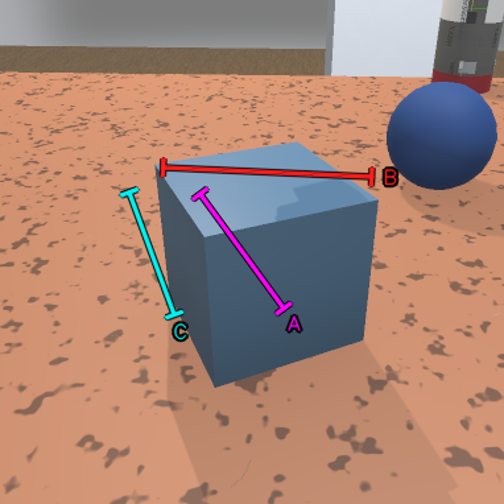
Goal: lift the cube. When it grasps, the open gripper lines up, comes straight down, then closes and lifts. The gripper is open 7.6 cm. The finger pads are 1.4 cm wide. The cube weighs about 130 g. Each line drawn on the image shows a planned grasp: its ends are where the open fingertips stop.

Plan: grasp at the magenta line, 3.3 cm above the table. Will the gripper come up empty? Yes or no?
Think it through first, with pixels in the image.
Open fingertips: (200, 193) and (283, 308)
Way in: clear.
The fingers overlap it by 1.9 cm from their tips.
Width at the pads: 5.2 cm
Once gripped, the pads press on it head-on.
Weight: about 130 g
Center of mass: (260, 253), 0.9 cm horizontally from the middle of where it's gripped
The pads can hold that.
Answer: No
